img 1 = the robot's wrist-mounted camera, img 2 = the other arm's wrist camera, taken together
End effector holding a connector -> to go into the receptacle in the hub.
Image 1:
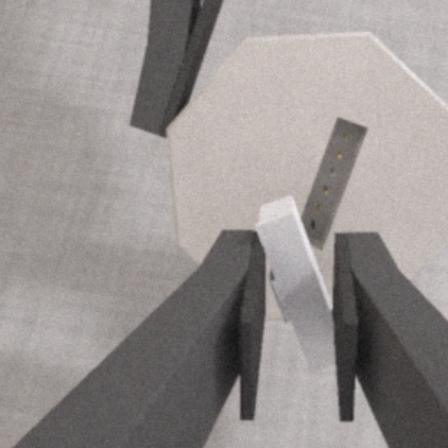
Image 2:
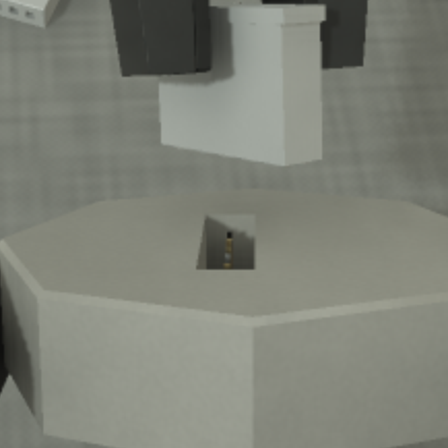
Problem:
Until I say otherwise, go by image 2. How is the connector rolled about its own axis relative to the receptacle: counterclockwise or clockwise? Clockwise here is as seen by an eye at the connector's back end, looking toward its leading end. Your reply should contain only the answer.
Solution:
Counterclockwise
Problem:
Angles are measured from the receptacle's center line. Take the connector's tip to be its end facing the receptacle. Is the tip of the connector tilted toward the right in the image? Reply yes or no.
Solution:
yes
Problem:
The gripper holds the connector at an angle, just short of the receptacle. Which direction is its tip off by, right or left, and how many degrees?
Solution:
Right, 2 degrees
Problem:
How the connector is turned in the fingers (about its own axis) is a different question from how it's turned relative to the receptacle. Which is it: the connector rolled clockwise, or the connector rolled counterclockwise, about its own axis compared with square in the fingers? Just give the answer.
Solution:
Counterclockwise
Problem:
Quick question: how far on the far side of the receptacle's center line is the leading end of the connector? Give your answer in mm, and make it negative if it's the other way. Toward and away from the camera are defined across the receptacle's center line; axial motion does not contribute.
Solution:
16.3
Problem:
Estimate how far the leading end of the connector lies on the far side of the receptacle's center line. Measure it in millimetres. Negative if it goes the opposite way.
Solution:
16.3
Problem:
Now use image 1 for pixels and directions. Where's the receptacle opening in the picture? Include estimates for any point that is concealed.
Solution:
(329, 184)
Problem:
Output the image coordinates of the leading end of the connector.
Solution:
(299, 263)
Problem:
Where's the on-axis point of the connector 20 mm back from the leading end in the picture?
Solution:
(302, 293)
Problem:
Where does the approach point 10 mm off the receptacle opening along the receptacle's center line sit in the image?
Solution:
(331, 193)
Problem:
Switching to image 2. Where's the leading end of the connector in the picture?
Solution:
(237, 152)
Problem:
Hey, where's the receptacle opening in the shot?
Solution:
(228, 239)
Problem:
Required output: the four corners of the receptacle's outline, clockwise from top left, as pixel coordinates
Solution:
(205, 215), (254, 215), (255, 269), (195, 269)
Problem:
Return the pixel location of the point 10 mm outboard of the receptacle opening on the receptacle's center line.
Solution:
(227, 163)
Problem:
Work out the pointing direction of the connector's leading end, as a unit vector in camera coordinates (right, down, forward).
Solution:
[0.03, 0.97, 0.24]
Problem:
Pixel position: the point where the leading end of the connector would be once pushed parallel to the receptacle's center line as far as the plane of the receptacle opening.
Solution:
(237, 211)
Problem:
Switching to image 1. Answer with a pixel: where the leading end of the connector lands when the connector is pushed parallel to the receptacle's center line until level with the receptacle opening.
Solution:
(299, 252)
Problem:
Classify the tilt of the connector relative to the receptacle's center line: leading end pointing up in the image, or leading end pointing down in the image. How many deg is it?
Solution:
Up, 1°
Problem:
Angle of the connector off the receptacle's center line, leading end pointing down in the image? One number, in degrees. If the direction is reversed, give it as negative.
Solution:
-1
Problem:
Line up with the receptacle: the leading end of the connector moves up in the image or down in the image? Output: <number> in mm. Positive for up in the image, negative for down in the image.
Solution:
15.0
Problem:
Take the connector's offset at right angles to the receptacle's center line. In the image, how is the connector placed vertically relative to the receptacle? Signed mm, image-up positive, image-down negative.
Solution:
-15.0 mm
